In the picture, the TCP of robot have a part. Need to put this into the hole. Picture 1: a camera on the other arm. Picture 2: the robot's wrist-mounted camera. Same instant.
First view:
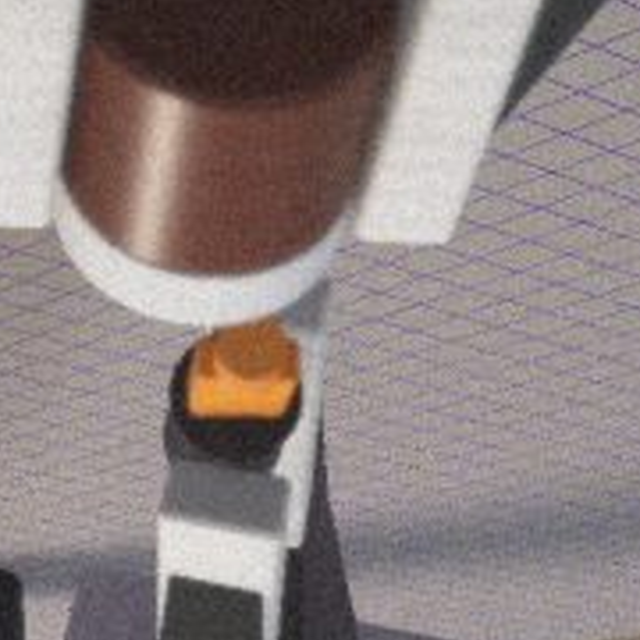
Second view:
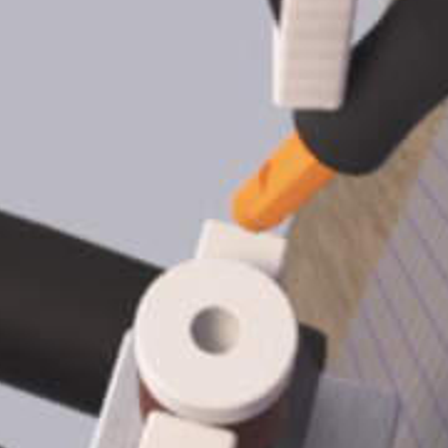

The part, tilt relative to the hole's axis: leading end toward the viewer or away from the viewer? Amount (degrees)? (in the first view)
Toward, 22°

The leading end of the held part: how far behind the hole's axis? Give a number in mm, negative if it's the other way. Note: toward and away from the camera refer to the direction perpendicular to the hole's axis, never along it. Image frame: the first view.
3

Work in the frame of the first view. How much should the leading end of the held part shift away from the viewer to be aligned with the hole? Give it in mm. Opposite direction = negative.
-3

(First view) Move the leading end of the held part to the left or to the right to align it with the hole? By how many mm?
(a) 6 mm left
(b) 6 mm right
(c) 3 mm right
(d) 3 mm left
a

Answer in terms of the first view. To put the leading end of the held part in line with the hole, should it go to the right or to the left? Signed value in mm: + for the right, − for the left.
-6

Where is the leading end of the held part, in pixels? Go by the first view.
(251, 347)

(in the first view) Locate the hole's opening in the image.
(195, 208)

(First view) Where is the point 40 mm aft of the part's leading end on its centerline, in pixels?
(226, 426)

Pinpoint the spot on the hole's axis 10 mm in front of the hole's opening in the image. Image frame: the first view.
(181, 288)

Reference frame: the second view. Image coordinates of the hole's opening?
(216, 329)

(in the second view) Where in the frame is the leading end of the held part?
(251, 211)

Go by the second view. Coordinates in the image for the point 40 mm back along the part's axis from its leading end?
(431, 42)

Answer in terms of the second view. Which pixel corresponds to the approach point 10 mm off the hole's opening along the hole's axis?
(218, 296)

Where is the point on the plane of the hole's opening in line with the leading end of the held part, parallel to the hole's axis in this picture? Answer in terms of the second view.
(244, 285)

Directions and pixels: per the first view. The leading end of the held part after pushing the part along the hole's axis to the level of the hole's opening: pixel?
(288, 188)

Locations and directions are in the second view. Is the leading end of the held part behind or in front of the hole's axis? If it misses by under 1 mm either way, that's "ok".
Behind

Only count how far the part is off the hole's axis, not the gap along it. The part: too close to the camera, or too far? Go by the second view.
Too far

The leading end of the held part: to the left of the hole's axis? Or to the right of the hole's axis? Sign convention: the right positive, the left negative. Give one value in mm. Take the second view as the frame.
3

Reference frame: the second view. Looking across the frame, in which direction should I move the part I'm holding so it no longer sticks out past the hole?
To the left.
